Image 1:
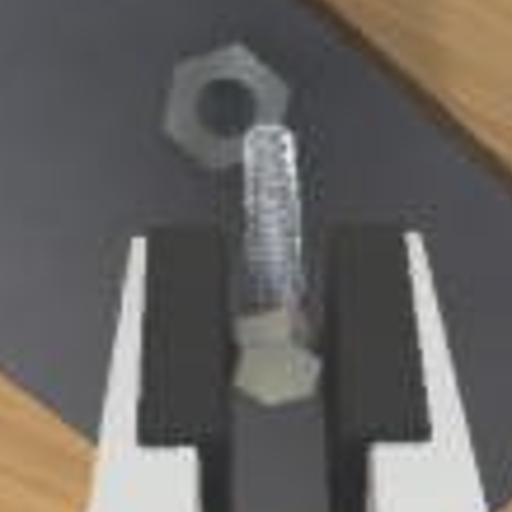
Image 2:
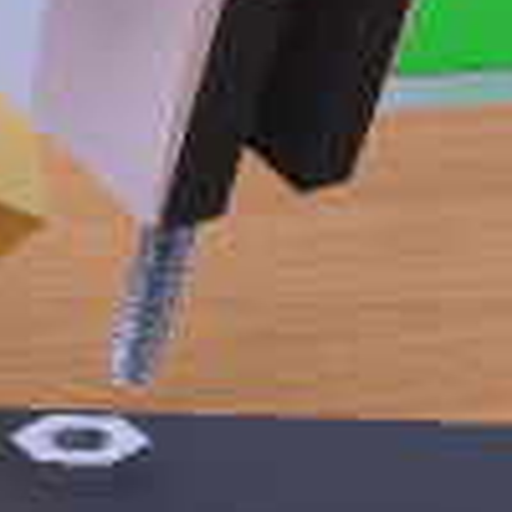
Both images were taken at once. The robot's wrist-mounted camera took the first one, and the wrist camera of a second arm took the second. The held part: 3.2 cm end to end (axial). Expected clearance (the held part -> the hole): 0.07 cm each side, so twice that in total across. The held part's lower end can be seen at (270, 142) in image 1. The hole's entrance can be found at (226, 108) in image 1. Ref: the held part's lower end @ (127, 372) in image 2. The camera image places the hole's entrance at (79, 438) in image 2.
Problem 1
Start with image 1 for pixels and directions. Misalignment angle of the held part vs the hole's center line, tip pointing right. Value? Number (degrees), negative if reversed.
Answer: 1
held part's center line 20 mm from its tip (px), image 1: (274, 275)
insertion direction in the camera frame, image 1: [-0.03, -0.39, 0.92]
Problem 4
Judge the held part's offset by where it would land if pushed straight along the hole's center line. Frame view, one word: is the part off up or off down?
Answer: down
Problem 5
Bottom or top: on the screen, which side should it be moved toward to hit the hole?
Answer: top
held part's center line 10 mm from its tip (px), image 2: (151, 289)
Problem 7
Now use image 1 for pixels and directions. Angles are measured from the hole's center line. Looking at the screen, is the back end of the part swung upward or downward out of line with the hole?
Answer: downward
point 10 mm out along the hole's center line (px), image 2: (80, 340)
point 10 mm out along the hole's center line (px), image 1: (227, 134)
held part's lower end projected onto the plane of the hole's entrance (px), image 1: (267, 125)
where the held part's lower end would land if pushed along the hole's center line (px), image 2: (126, 434)
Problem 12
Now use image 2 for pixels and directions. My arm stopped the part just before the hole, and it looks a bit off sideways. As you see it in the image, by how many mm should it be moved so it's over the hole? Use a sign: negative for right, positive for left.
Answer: +4 mm
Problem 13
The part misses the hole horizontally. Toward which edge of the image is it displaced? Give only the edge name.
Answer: right
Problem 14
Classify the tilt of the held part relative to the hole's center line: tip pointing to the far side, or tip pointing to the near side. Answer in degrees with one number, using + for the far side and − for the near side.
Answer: 17
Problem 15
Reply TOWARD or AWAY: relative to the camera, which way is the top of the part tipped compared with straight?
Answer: TOWARD
